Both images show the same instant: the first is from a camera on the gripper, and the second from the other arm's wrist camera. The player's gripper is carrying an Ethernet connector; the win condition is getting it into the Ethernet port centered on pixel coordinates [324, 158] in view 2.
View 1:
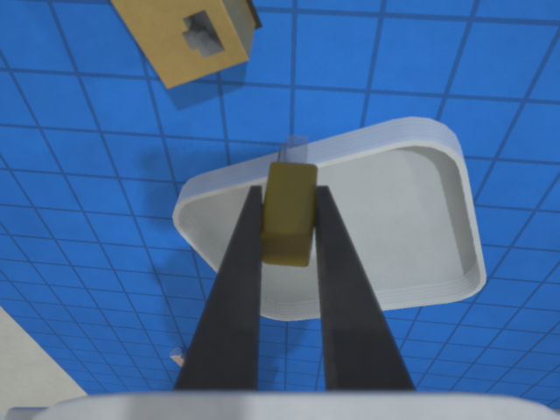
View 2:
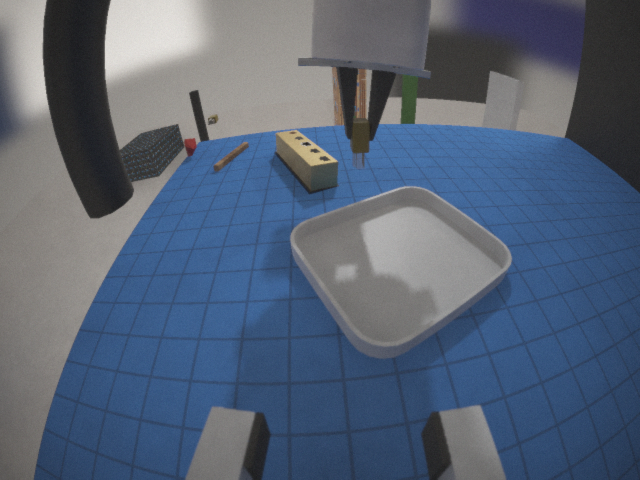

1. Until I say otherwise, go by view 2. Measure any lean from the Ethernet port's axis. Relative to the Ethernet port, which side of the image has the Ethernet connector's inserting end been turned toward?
Right

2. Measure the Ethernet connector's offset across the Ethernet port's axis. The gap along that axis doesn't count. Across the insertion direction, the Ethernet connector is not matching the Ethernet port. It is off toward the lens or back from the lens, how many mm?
Toward the lens, 29.9 mm.

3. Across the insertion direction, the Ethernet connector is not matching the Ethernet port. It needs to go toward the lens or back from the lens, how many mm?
Back from the lens, 29.9 mm.

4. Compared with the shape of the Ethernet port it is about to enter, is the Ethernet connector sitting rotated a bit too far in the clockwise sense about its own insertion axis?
Yes

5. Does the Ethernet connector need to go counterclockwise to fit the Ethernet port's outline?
Yes

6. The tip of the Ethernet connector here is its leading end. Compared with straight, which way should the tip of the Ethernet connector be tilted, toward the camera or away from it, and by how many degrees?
Toward the camera, 2°

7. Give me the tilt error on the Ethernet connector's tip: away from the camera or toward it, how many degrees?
Away from the camera, 2°

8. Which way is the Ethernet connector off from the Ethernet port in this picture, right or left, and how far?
Right, 31.4 mm

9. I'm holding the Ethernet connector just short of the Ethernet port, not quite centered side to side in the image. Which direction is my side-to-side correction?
Leftward.
